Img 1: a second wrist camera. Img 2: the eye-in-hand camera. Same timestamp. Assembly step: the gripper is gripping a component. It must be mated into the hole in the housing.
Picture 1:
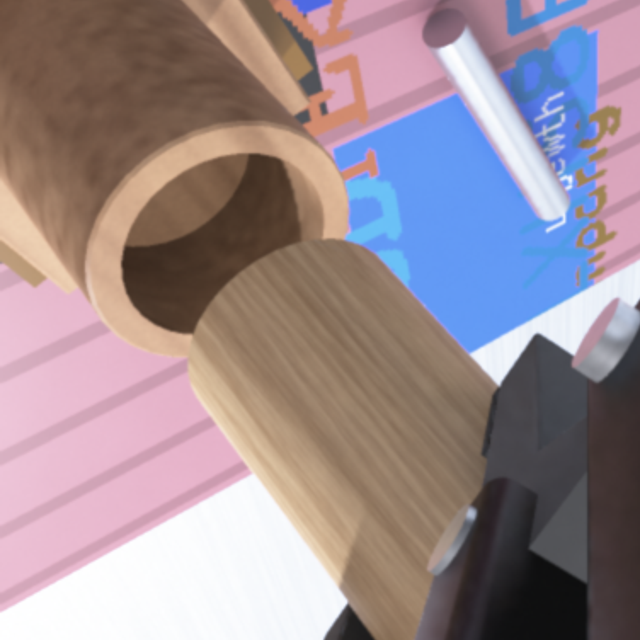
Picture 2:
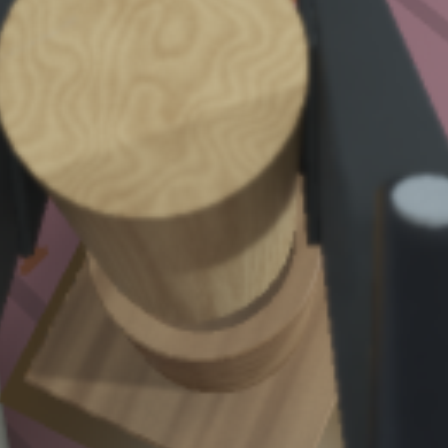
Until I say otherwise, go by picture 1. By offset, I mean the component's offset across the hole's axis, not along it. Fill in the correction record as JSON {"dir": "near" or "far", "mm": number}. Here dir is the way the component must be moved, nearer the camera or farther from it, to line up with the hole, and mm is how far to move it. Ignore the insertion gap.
{"dir": "far", "mm": 1}
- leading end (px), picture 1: [297, 335]
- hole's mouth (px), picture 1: [228, 248]
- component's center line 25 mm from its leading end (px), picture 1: [422, 485]
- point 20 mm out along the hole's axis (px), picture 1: [314, 352]
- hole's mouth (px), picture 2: [203, 238]
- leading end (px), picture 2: [193, 217]
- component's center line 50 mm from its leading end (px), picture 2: [157, 83]
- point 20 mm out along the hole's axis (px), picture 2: [195, 203]
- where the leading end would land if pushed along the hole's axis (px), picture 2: [201, 246]
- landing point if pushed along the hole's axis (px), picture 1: [221, 243]

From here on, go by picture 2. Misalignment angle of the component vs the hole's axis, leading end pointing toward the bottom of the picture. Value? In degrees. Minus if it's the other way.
0.0
